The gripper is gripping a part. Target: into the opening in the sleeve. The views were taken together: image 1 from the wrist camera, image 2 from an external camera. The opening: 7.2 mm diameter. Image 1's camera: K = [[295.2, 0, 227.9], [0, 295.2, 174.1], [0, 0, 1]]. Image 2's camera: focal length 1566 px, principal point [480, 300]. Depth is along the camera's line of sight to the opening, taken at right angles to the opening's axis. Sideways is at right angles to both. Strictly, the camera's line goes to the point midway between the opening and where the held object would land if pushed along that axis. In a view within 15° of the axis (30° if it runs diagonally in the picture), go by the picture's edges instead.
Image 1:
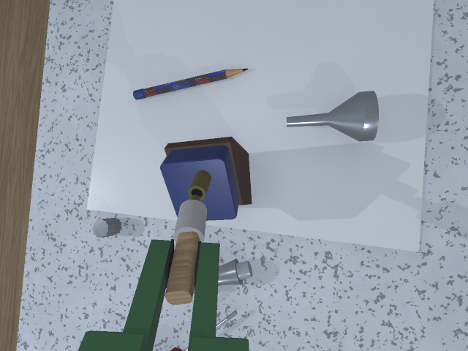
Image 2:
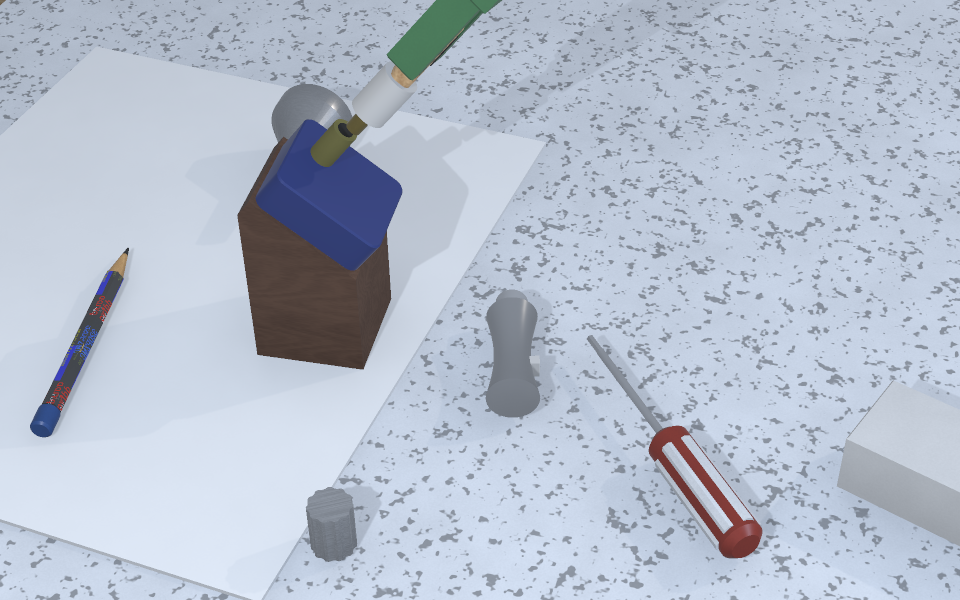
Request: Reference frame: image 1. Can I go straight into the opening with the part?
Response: Not yet. Swing the part's back end 7 deg left, pivoting on its leading end. Shift the part 1.9 mm toward the camera. Then slide it straight in.
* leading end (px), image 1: [195, 199]
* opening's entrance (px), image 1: [196, 193]
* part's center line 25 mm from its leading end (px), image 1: [190, 228]
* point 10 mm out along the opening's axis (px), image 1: [193, 203]
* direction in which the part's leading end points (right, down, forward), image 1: [0.01, -0.55, 0.83]
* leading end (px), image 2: [352, 129]
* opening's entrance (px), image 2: [345, 130]
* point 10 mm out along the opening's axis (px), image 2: [358, 115]
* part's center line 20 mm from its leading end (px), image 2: [382, 97]
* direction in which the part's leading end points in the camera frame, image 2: [-0.63, 0.58, 0.51]
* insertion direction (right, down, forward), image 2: [-0.59, 0.52, 0.62]
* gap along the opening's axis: 3.2 mm
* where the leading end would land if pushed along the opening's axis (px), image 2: [348, 133]
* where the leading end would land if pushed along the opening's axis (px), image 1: [196, 195]

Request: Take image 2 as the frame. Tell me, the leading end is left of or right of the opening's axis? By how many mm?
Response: 1.9 mm right
